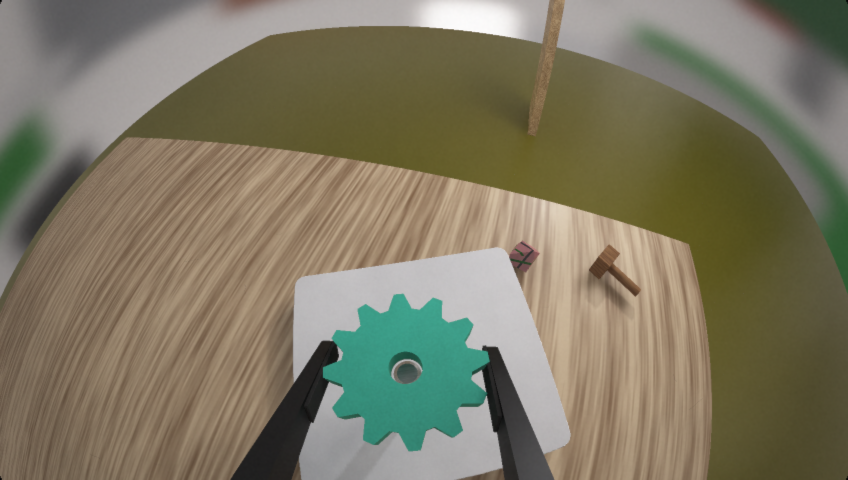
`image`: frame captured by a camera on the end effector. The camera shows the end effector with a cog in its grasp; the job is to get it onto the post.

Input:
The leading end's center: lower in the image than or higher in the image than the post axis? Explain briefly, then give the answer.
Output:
Leading end at (407, 374), post at (407, 373)
Gap along the axis ≈ 8.7 mm
Pushed straight on, it lands at (408, 378)
Its miss has a component of 5.7 px down in the image
Scale that way ≈ 2.52 px/mm
Offset = 5.7 / 2.52 = 2.3 mm
Answer: lower
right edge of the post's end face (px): (417, 373)
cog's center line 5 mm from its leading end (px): (406, 370)
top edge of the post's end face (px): (407, 363)
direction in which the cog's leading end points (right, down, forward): [0.01, 0.62, 0.79]
